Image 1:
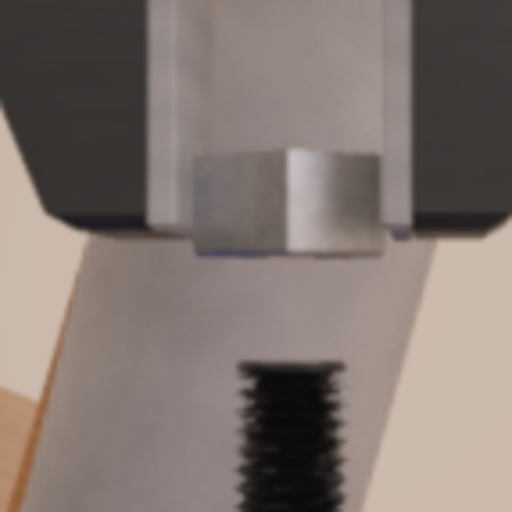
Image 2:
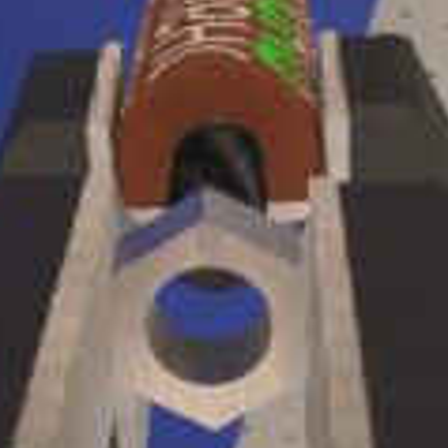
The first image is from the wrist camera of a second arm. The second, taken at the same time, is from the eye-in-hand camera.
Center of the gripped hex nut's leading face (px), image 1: (290, 259)
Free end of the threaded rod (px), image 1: (291, 361)
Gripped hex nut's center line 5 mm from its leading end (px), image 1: (290, 161)
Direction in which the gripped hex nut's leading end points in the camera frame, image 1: [0.00, 1.00, 0.00]
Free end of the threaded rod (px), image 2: (214, 244)
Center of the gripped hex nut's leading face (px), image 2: (211, 284)
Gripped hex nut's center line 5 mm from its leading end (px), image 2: (209, 325)
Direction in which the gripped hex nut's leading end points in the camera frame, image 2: [0.01, -0.17, 0.99]
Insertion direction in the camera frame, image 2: [0.01, -0.17, 0.99]
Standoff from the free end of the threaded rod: 5.3 mm
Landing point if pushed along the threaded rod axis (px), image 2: (214, 245)
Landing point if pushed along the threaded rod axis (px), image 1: (290, 361)
